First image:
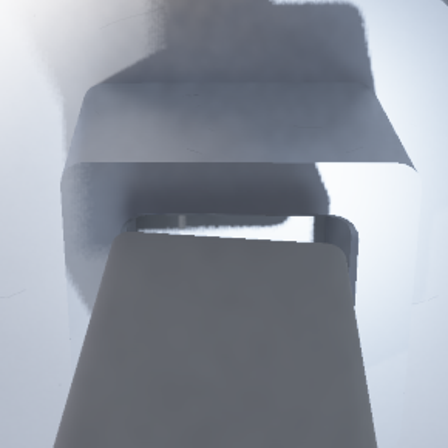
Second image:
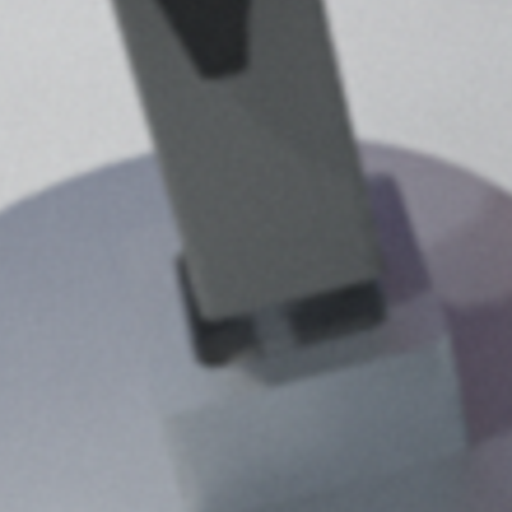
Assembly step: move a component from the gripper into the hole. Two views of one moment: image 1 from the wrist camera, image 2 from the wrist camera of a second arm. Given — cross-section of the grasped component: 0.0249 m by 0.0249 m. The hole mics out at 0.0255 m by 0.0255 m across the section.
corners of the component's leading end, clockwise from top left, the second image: (181,222), (355,179), (388,275), (203,322)
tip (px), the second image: (282,248)

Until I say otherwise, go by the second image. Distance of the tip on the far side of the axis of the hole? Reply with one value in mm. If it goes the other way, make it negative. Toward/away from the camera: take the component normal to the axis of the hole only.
1.6
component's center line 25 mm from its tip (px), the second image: (243,96)
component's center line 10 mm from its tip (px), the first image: (222,406)
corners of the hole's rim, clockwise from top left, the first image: (124,218), (353,220), (342,404), (131,399)
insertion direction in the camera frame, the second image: [0.03, 0.76, 0.65]
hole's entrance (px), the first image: (237,314)
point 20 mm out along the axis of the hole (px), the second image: (251,175)
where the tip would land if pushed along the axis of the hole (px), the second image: (289,276)
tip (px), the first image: (226,334)

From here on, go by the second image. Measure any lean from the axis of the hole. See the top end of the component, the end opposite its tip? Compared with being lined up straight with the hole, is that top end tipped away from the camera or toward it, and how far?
Away from the camera, 5 degrees.

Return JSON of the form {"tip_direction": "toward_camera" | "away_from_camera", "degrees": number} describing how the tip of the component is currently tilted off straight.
{"tip_direction": "toward_camera", "degrees": 5}

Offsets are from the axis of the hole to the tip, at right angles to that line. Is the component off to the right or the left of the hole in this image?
The right
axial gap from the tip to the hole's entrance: 5.2 mm
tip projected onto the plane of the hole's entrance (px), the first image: (224,302)

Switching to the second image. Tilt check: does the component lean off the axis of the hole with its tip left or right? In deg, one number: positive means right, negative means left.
0
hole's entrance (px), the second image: (280,285)

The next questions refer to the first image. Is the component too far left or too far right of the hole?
left

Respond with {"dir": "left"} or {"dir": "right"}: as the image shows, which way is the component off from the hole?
{"dir": "left"}
